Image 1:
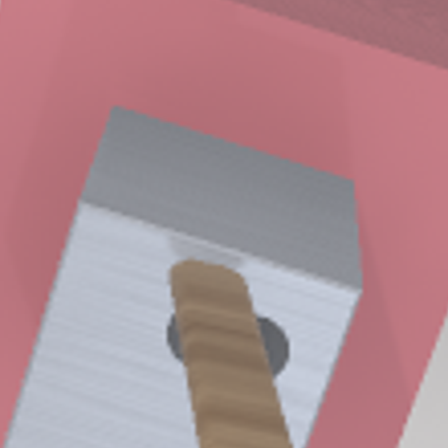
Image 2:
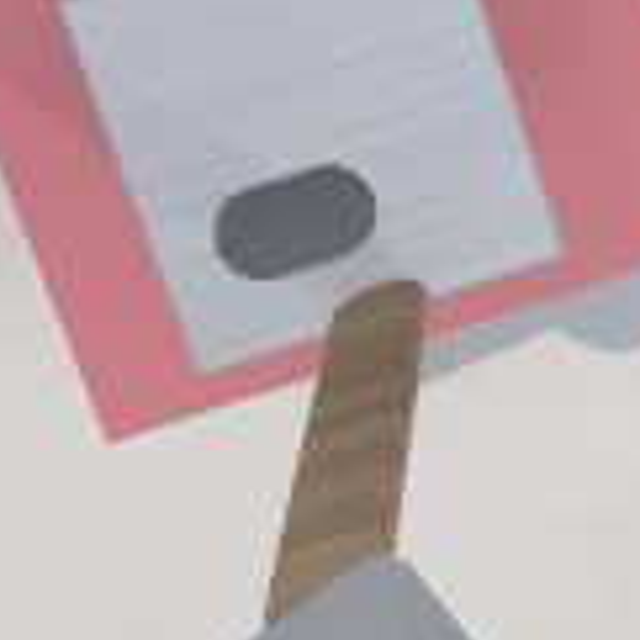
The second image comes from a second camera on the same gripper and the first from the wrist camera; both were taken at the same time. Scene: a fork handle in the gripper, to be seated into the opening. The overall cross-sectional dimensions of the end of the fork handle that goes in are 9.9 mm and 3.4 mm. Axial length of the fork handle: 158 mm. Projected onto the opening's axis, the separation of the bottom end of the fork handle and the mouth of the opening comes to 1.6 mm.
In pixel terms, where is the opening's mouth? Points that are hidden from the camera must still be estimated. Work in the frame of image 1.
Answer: (228, 342)

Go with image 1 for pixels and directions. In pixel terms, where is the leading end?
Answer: (205, 269)

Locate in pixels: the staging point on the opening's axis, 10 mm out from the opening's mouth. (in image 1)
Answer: (225, 371)

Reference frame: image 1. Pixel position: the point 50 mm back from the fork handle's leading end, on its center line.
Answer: (242, 430)

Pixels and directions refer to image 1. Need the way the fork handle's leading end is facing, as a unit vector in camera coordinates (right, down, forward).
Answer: [-0.09, -0.30, 0.95]

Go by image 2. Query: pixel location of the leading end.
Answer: (383, 293)

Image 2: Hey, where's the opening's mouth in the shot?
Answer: (294, 223)

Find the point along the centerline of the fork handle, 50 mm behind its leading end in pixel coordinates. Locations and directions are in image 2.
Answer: (340, 524)

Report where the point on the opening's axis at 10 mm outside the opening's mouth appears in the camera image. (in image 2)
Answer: (295, 253)

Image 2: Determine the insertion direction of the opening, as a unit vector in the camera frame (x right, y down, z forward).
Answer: [0.03, -0.29, 0.96]

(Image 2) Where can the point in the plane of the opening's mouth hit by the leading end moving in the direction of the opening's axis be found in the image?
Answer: (382, 288)

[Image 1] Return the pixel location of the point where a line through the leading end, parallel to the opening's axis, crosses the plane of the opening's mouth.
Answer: (205, 265)

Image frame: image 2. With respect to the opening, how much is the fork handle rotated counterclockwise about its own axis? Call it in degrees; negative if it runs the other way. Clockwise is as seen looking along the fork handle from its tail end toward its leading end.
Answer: 4

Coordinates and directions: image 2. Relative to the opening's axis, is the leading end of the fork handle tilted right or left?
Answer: right

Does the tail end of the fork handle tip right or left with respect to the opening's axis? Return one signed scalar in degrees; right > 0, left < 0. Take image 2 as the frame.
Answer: -6

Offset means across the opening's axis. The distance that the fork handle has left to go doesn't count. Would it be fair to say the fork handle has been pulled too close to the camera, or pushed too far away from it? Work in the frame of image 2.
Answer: pushed

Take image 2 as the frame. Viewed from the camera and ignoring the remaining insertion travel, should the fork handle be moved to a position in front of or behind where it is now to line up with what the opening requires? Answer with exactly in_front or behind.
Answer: in_front

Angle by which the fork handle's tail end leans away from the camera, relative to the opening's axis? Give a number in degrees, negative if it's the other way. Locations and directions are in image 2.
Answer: 3
